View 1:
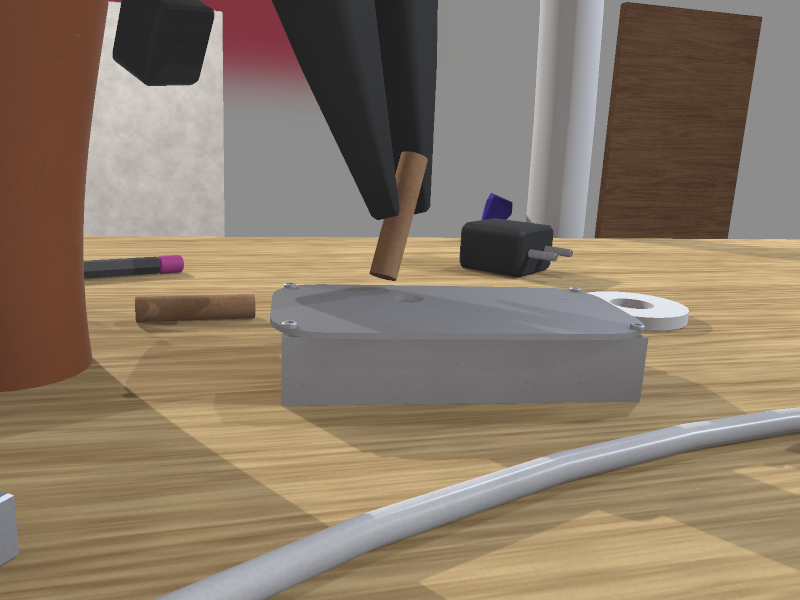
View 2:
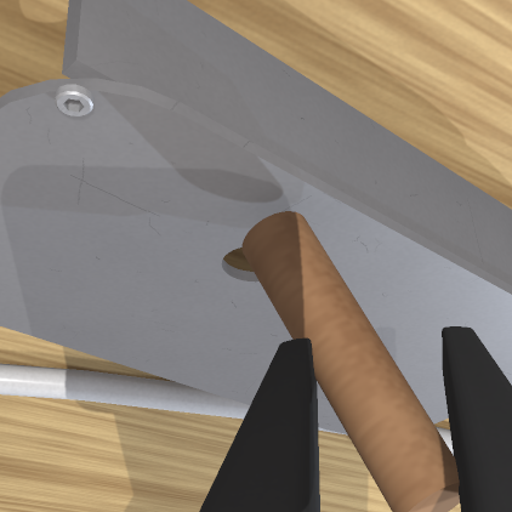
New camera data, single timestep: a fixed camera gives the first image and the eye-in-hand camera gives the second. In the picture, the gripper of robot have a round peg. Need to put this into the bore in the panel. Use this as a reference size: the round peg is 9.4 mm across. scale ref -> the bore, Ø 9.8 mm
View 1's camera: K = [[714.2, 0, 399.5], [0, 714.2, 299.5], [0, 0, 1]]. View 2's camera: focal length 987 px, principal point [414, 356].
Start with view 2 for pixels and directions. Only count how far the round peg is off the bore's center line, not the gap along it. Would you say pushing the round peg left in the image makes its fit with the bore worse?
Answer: No
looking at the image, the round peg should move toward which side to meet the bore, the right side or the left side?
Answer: the left side
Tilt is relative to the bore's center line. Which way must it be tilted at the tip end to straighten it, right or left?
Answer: right
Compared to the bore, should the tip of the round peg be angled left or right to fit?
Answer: Right.
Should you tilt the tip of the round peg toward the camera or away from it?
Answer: toward
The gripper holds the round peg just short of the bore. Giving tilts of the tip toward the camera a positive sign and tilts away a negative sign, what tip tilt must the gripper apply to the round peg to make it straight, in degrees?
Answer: +5°
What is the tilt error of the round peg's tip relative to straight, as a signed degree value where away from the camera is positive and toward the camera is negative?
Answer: +5°
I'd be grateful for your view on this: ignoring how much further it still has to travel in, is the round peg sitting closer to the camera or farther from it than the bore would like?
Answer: closer
